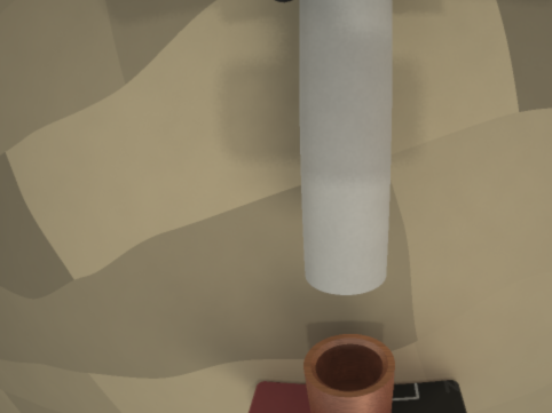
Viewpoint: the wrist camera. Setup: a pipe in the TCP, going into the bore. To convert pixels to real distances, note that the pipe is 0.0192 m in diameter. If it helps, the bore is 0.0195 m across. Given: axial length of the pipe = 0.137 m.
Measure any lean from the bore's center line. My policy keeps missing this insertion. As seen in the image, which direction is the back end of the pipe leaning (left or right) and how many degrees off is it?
Right, 2 degrees

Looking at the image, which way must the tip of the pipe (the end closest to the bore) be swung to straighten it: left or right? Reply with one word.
right

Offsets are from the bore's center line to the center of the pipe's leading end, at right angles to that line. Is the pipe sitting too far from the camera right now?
No

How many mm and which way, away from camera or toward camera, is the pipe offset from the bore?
1 mm toward the camera.

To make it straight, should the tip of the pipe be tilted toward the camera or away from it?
The tip should be tilted 2° away from the camera.
